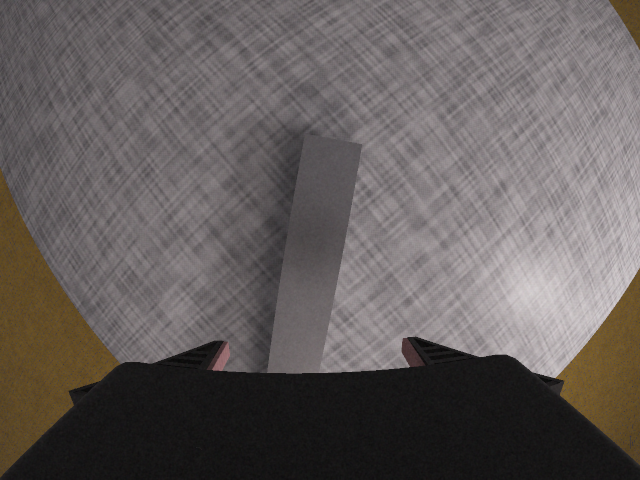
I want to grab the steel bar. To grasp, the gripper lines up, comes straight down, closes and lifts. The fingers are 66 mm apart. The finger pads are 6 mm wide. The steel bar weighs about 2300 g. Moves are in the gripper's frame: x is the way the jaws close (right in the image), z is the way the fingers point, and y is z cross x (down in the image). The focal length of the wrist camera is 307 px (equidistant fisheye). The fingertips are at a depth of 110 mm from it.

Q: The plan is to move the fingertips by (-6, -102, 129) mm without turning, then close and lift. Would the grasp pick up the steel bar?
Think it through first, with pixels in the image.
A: Open fingertips: (261, 140) and (347, 138)
Their height above the table: 4 mm
Way in: clear.
The fingers overlap it by 27 mm from their tips.
They only catch its edge, so the first finger pushes it aside.
Answer: No.

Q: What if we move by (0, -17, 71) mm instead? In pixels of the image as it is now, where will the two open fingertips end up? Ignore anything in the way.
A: (257, 267) and (369, 265)

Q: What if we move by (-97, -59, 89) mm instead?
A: (130, 202) and (214, 197)

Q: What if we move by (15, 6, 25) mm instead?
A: (276, 335) and (416, 329)

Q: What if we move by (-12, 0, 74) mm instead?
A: (240, 292) and (348, 291)

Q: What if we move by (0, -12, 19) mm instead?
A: (237, 304) and (391, 301)

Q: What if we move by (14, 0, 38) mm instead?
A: (275, 314) and (407, 309)

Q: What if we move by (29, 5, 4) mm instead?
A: (305, 357) and (462, 345)

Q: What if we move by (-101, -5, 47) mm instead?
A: (97, 292) and (189, 297)
